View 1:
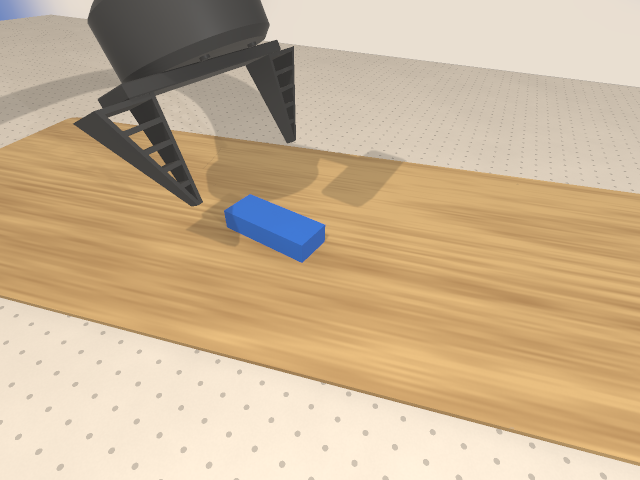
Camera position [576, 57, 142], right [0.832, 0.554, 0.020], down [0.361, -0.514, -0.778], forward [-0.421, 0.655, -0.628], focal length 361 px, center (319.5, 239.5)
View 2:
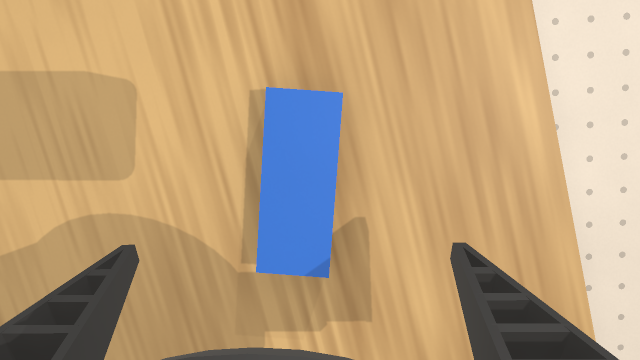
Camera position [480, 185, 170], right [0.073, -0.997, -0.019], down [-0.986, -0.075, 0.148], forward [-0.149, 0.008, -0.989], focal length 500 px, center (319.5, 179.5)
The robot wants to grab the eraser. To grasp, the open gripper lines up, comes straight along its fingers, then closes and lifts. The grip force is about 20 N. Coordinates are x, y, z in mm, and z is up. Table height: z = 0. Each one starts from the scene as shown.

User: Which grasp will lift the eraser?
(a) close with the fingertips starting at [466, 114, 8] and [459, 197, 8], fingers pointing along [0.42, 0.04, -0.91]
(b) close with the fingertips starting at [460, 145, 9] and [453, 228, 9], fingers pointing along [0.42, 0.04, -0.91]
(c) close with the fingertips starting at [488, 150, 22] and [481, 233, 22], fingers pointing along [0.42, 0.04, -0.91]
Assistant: (b)

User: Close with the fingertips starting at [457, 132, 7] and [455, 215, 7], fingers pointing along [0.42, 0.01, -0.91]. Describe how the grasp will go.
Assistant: It's held firmly, and lifts cleanly.

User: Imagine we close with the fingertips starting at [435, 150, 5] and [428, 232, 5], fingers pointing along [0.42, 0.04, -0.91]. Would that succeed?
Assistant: Yes
